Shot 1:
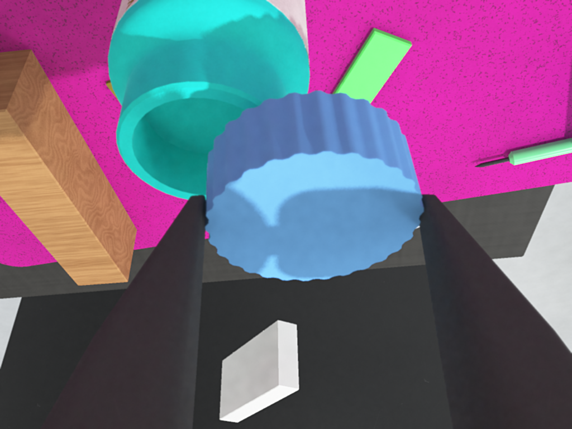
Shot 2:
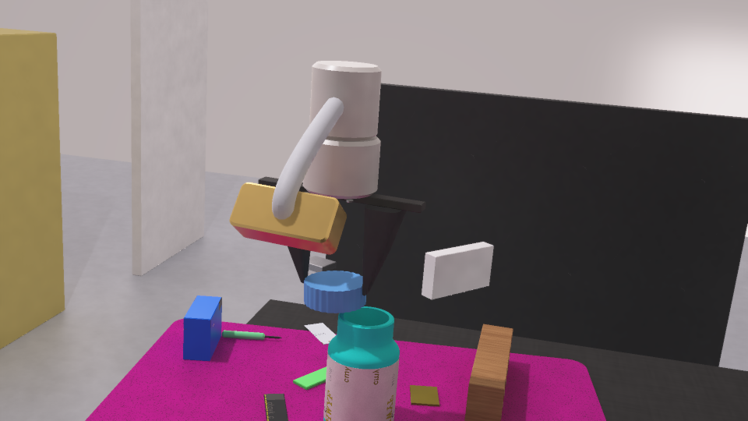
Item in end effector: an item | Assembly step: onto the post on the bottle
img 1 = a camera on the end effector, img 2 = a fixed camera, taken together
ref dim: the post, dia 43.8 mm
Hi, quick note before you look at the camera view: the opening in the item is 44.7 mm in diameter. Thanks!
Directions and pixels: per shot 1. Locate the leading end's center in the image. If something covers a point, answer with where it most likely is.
(307, 168)

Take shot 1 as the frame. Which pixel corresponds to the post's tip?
(204, 151)

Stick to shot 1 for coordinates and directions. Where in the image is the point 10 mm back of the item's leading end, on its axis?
(311, 200)

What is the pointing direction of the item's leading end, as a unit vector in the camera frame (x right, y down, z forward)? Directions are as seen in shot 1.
[-0.07, -0.80, 0.60]

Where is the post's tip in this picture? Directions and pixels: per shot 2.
(366, 316)

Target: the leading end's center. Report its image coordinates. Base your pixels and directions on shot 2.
(335, 301)

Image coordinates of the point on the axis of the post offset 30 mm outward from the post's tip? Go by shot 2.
(369, 280)

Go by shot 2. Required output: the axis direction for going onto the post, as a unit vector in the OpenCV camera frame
[-0.07, 0.96, 0.25]

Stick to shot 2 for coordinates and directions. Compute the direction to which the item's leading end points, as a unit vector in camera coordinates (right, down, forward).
[-0.03, 0.97, 0.25]

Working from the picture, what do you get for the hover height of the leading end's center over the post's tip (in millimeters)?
8

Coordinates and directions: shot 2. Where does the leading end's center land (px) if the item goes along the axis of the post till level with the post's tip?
(334, 311)

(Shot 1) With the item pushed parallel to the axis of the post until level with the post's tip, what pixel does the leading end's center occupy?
(306, 144)

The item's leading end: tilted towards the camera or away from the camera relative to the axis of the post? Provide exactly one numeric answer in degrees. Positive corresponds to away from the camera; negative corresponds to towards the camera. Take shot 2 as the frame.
-0.4

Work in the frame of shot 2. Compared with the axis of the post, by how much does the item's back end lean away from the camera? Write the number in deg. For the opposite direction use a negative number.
0.4

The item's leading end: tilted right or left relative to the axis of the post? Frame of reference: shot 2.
right

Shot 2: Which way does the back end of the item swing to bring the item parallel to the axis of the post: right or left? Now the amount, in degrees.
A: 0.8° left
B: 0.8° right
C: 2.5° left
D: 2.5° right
D

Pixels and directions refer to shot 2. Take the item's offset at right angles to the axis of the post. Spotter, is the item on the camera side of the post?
No

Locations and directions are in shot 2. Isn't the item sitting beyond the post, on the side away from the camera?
Yes

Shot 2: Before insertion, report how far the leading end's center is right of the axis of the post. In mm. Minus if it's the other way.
-25

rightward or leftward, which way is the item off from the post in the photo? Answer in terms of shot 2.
leftward
